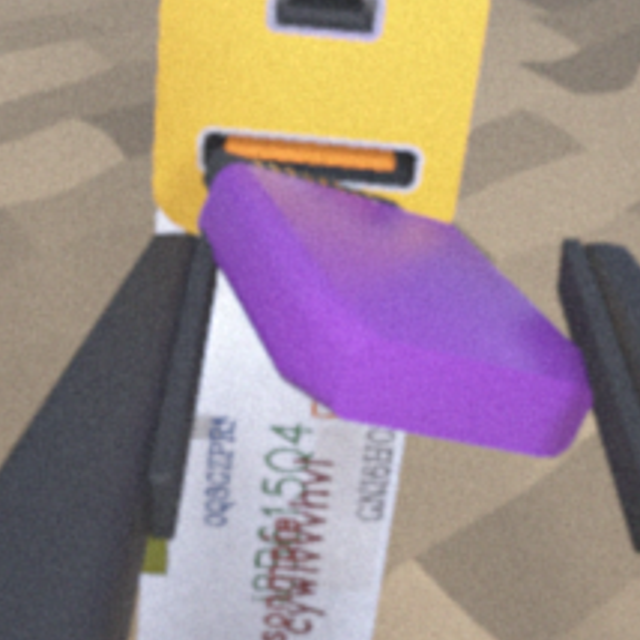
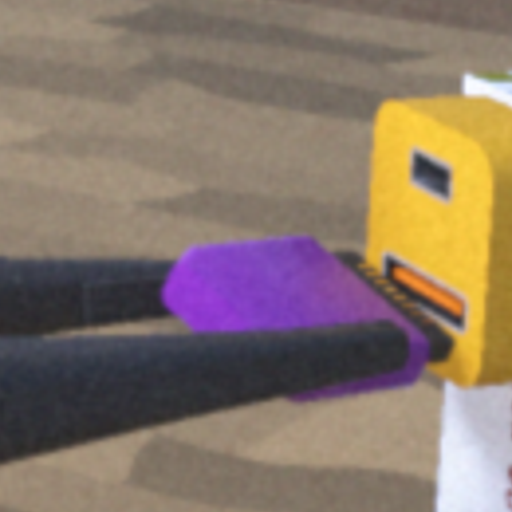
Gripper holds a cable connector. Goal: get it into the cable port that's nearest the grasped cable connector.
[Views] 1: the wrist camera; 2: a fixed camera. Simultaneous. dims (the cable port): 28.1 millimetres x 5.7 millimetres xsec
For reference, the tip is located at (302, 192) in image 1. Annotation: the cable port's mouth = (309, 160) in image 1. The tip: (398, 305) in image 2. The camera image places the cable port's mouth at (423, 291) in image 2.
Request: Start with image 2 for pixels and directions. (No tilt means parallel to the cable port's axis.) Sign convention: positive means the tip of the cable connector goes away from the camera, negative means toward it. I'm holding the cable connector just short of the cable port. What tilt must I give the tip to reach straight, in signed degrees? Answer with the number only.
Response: -22

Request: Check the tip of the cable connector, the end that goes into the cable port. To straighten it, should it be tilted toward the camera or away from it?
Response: Toward the camera

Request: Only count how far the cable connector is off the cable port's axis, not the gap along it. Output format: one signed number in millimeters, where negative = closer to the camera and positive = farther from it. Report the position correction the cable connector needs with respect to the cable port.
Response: -1

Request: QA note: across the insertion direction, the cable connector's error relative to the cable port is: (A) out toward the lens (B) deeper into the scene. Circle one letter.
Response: B

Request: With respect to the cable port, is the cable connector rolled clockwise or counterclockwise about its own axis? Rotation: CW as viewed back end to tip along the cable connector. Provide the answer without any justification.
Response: Clockwise

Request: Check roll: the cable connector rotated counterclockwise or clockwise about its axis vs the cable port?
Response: Clockwise

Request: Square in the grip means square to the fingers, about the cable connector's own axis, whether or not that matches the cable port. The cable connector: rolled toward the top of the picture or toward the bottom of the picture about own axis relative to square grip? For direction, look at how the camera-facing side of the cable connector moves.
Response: Down

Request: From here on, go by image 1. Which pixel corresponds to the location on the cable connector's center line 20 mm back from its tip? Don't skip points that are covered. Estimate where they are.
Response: (361, 266)

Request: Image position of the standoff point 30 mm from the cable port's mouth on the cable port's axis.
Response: (302, 298)

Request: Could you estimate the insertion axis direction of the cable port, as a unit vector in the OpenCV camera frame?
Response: [0.02, -0.40, 0.92]

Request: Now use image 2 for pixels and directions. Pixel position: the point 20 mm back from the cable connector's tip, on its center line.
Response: (323, 314)

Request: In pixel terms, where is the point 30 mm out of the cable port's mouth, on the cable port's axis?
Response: (269, 305)

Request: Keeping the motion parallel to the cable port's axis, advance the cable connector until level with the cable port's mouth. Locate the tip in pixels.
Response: (421, 302)

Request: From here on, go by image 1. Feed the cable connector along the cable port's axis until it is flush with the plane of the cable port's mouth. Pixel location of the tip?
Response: (303, 174)

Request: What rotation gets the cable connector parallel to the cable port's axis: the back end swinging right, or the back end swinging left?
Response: Left

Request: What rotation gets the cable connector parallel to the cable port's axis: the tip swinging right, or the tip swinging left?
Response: Right

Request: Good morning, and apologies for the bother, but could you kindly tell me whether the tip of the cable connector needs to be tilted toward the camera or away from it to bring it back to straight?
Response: Toward
